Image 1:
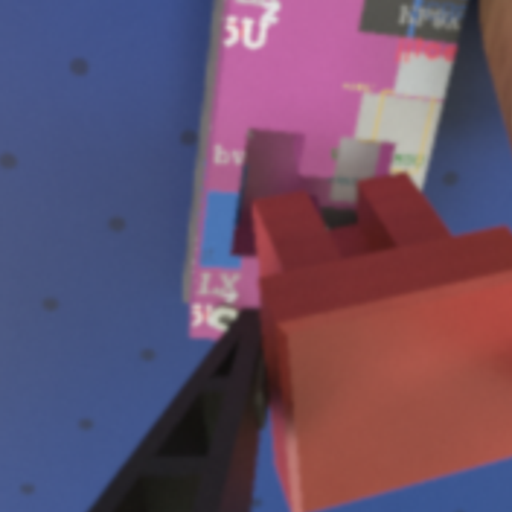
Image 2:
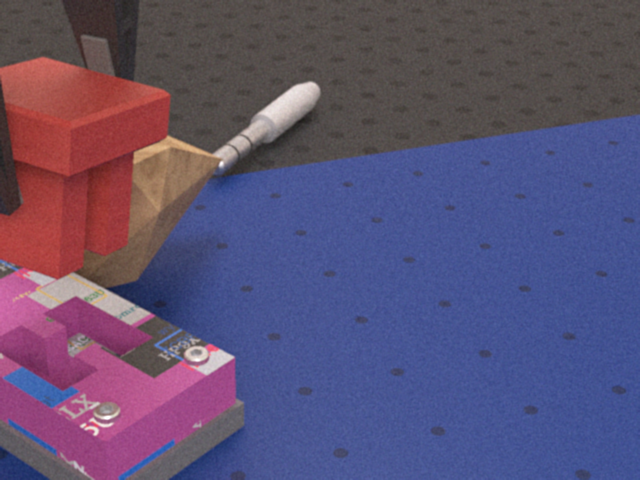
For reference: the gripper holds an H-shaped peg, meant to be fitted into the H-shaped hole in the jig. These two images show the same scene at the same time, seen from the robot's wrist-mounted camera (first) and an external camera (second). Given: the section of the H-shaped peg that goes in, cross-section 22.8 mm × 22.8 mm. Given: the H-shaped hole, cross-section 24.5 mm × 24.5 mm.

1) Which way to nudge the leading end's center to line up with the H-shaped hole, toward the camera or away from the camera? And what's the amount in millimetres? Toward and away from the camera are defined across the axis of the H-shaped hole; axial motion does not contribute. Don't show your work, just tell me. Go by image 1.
away, 3.9 mm

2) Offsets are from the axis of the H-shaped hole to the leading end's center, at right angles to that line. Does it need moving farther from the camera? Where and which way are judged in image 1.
Yes.
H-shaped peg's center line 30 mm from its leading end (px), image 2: (54, 106)
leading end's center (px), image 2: (48, 248)
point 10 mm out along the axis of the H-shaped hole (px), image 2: (65, 300)
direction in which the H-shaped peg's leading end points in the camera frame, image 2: [-0.12, 0.92, 0.37]
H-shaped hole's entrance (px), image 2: (69, 340)
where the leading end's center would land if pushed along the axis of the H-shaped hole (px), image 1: (317, 178)

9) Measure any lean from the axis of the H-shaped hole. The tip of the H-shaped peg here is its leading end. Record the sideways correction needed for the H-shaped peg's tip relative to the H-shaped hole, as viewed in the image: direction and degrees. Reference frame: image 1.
Right, 10°

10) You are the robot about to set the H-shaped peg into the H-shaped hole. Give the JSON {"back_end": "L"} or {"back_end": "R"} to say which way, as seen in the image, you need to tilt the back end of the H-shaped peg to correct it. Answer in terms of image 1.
{"back_end": "L"}
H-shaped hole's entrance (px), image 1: (311, 200)
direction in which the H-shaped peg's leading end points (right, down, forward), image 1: [-0.33, -0.53, 0.78]

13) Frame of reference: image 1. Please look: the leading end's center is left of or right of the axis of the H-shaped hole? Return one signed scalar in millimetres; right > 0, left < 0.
1.7

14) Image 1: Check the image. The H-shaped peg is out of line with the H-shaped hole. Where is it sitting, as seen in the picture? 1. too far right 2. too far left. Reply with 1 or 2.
1
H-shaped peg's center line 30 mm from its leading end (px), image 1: (402, 379)
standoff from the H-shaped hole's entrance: 20.8 mm
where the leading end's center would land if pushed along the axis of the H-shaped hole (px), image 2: (57, 332)

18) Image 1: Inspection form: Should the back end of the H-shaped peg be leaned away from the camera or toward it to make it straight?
The back end should be leaned 3° toward the camera.

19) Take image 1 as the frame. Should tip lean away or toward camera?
away
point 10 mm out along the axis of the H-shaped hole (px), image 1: (318, 232)

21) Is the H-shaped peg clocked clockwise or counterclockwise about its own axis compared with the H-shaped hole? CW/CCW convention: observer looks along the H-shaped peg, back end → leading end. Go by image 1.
counterclockwise

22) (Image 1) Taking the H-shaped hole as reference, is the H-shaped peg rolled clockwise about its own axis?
no
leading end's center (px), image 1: (332, 248)

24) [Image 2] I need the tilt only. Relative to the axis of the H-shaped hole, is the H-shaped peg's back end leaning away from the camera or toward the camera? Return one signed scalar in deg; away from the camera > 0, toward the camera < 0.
6

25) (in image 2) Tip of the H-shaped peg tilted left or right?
Left

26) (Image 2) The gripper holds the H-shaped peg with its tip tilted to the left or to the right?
The tip is tilted to the left.

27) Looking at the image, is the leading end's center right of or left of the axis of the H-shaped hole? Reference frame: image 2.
left

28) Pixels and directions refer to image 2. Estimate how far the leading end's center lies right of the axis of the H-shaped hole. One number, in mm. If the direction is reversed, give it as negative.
-2.3
